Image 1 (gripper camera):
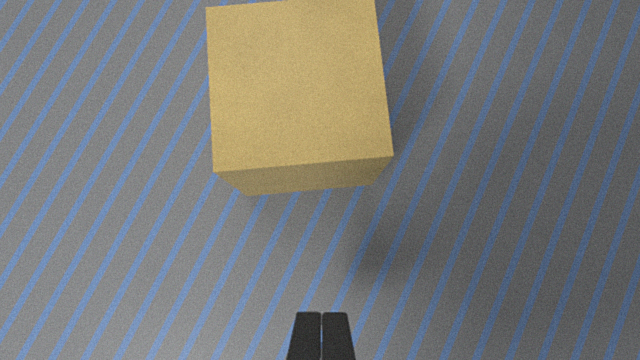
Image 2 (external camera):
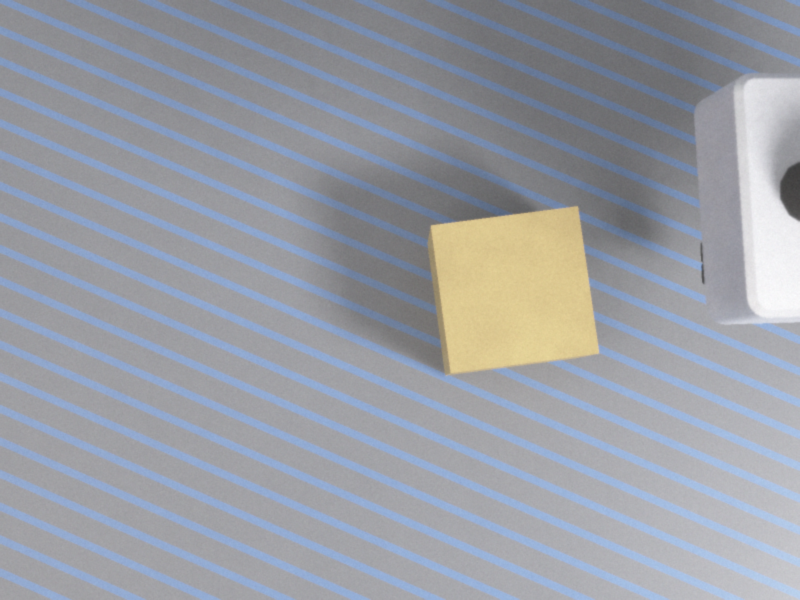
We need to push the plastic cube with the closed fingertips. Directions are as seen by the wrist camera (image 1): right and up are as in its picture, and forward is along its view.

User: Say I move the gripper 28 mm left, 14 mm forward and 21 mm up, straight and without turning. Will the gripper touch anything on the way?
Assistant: No

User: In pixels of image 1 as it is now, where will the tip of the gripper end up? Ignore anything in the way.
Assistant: (229, 248)

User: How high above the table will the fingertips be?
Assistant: 23 mm
